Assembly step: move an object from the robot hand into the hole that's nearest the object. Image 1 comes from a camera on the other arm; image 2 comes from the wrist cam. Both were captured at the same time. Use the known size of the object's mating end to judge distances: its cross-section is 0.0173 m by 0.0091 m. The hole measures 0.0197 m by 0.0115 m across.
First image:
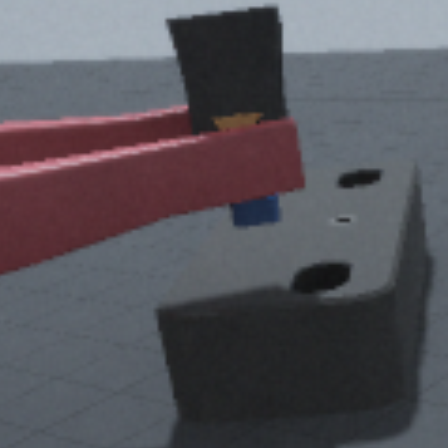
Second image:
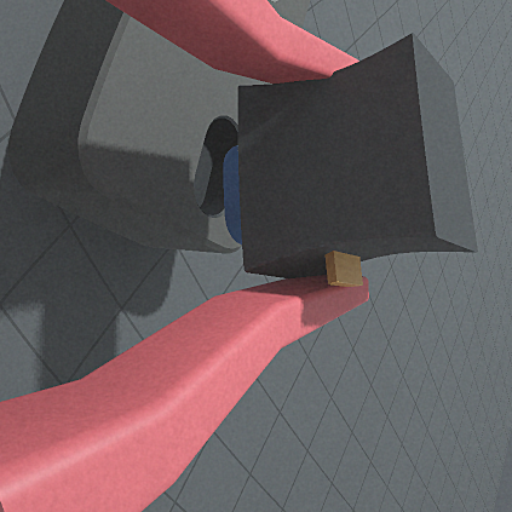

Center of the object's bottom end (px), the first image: x=257, y=223
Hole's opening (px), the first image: x=321, y=276
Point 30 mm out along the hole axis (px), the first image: x=298, y=129
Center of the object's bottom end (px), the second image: x=239, y=196
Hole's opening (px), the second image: x=219, y=166
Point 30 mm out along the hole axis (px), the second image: x=350, y=164
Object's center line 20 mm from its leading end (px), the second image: x=341, y=171
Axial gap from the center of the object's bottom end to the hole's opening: 15 mm
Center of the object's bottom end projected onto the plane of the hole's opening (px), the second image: x=178, y=195
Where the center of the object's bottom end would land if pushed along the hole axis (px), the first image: x=270, y=295
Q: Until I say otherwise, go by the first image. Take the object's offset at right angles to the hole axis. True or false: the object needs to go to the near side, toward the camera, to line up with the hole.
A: False
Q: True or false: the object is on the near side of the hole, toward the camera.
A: True
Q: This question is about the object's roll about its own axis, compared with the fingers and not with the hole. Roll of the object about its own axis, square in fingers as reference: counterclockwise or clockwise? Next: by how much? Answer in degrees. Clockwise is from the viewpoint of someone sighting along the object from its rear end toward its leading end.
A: 12 degrees clockwise
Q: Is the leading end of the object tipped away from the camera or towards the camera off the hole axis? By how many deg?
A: 12 degrees towards
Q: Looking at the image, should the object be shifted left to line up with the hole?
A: No
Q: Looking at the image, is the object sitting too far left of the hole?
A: Yes
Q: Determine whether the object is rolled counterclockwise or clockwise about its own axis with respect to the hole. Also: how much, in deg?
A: 9 degrees counterclockwise
